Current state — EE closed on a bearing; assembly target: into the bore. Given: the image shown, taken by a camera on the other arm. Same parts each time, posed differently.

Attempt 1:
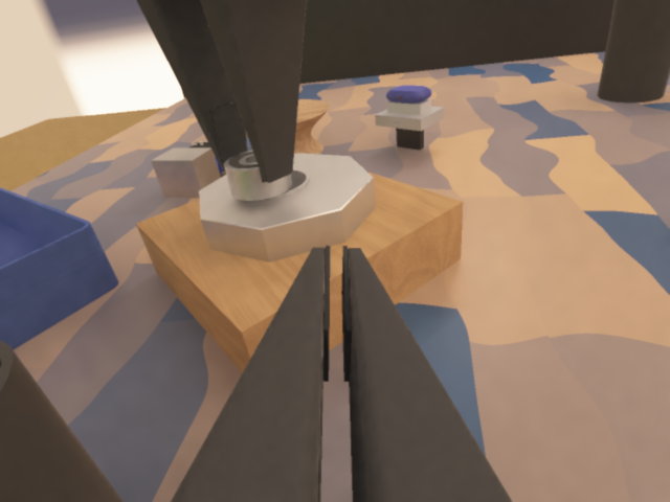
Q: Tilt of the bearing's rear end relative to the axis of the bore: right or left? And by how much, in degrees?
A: Right, 1°
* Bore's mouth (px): (276, 181)
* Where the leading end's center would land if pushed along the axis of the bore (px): (262, 188)
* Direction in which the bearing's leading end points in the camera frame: [0.11, 0.86, 0.50]

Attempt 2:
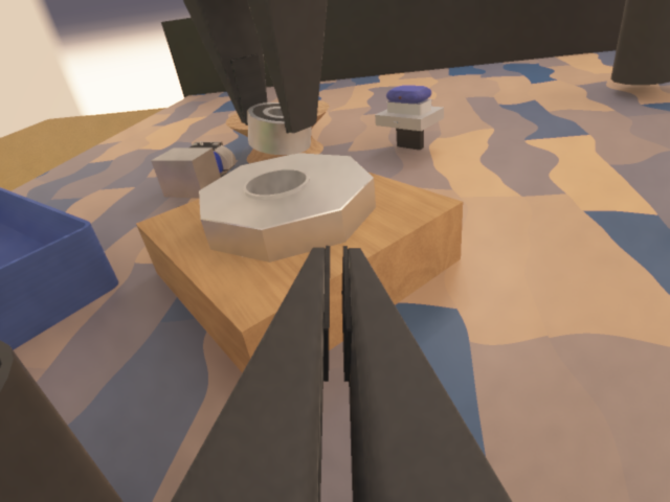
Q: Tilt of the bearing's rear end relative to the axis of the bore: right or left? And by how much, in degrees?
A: Right, 11°
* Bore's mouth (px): (276, 181)
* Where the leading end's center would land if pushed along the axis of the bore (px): (286, 178)
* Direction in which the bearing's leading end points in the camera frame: [-0.08, 0.82, 0.57]

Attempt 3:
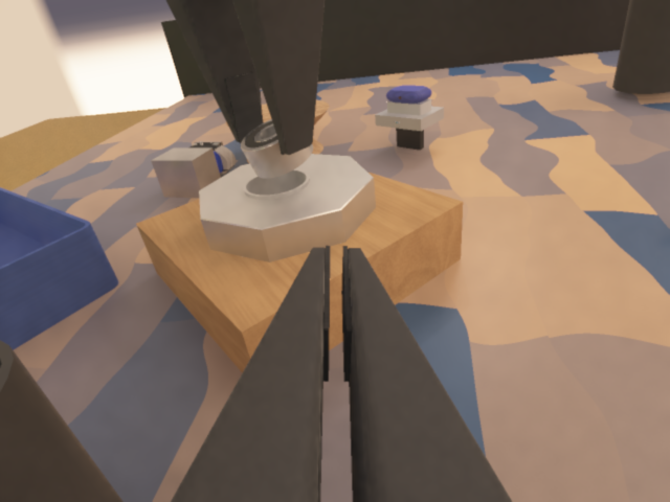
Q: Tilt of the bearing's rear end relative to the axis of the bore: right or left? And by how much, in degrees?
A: Left, 15°
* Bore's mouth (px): (276, 181)
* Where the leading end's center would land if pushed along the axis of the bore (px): (289, 185)
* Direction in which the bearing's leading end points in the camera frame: [0.36, 0.72, 0.60]

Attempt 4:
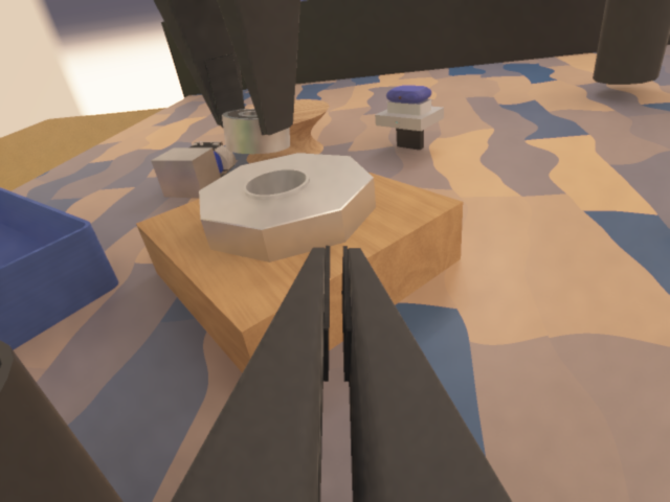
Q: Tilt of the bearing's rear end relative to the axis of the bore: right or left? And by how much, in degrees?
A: Right, 8°
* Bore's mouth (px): (276, 181)
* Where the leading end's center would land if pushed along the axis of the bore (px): (267, 185)
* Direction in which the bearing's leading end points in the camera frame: [0.00, 0.89, 0.45]
